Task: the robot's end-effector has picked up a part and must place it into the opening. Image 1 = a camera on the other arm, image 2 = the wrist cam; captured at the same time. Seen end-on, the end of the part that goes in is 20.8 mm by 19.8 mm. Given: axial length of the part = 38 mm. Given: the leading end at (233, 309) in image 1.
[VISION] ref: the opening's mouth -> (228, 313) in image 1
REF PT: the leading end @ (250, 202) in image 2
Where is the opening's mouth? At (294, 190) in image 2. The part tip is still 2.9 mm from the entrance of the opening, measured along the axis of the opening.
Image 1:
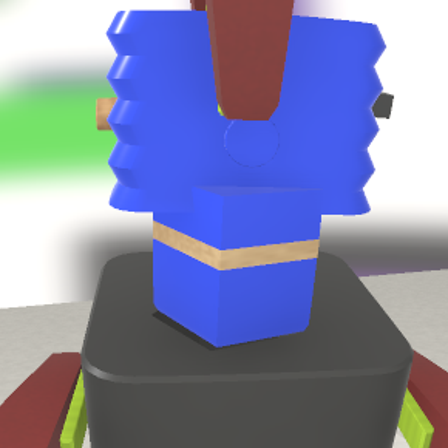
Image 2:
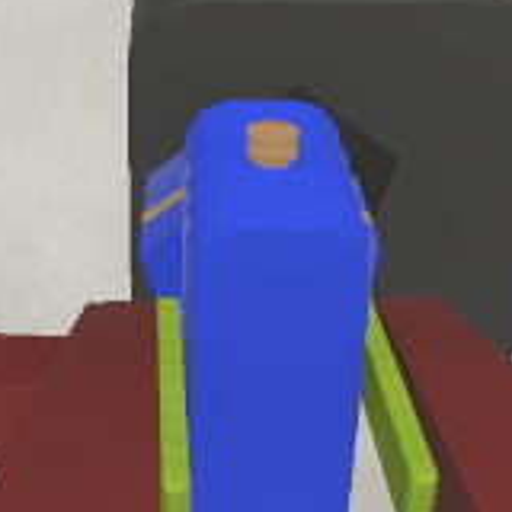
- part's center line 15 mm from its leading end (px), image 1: (240, 203)
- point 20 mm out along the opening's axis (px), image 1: (232, 178)
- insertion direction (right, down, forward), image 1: [0.01, 0.91, 0.41]
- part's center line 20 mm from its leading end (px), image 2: (261, 296)
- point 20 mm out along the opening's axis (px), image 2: (318, 275)
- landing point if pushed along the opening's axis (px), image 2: (248, 191)
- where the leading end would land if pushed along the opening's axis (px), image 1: (233, 328)
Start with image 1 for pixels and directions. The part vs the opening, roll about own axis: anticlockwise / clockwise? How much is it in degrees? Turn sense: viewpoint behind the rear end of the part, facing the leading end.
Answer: 0°
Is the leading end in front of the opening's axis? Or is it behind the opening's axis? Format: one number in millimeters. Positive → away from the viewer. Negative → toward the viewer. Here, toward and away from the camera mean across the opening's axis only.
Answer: -5
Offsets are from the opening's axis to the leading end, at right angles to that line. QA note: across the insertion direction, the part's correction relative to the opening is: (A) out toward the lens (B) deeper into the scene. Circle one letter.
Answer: B
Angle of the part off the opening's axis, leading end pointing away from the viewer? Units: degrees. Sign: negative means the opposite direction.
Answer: 1
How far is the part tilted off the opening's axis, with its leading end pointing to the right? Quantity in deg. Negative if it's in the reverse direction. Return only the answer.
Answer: -1
